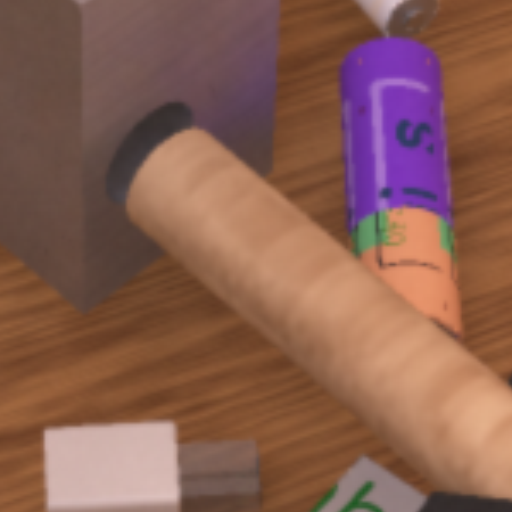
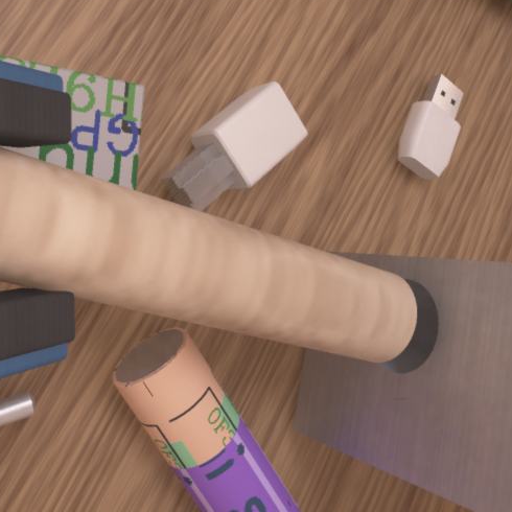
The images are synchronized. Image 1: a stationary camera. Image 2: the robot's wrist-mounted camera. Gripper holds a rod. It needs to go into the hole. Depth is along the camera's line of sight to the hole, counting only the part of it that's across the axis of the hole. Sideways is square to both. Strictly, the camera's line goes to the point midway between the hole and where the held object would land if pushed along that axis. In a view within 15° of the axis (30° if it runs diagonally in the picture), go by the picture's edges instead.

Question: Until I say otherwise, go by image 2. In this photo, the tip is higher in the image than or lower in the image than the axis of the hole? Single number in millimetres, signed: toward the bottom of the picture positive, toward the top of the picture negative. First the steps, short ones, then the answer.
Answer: Tip at [380, 316], hole at [400, 325]
Gap along the axis ≈ 6.9 mm
Pushed straight in, it lands at [400, 320]
Its miss has a component of 4.6 px toward the top of the picture
Scale that way ≈ 4.09 px/mm
Offset = 4.6 / 4.09 = 1.1 mm
Answer: -1.1

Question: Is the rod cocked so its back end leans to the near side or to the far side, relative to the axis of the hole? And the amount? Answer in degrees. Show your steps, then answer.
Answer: Tip at [380, 316]
50 mm back along its center line: [212, 271]
If it were straight, that would be at [204, 281]
The difference has a component of 5.0 px to the near side
At about 2.45 px/mm, that's 5.0 / 2.45 = 2.0 mm
Its back end leans asin(2.0 / 50) = 2° that way, so its tip points to the far side
Answer: 2 deg to the near side

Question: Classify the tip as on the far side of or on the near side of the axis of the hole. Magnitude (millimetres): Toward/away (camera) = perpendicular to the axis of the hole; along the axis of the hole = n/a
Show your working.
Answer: Image 2: tip at [380, 316], hole at [400, 325]
Image 1: tip at [170, 177], hole at [149, 152]
Let g be the gap along the axis, d the offset away from image 2's camera, and s the offset downward in image 2
s ≈ -1.1 mm
In image 2 it looks 5.0 mm out along the axis: 0.69 g + 0.72 d = 5.0
In image 1 it looks 6.0 mm out along the axis: 0.89 g + 0.4 d + 0.24 s = 6.0
Solving: g = 6.9 mm, d = 0.4 mm
Answer: 0.4 mm to the far side

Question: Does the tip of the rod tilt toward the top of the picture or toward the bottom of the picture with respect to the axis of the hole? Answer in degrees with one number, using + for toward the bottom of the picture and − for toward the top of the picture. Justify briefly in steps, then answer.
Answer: Tip at [380, 316]
50 mm back along its center line: [212, 271]
If it were straight, that would be at [204, 281]
The difference has a component of 11.5 px toward the top of the picture
At about 4.91 px/mm, that's 11.5 / 4.91 = 2.3 mm
Its back end leans asin(2.3 / 50) = 3° that way, so its tip points toward the bottom of the picture
Answer: 3
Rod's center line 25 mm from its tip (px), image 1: [258, 253]
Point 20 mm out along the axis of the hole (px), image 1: [222, 212]
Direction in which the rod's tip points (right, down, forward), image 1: [-0.68, -0.47, 0.57]
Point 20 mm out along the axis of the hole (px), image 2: [339, 313]
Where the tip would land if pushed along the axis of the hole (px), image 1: [145, 156]

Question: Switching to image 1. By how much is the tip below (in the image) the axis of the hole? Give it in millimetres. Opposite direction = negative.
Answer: 1.1

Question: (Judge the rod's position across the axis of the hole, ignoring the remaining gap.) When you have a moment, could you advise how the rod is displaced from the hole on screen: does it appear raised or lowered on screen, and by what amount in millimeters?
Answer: Lowered, 1.1 mm
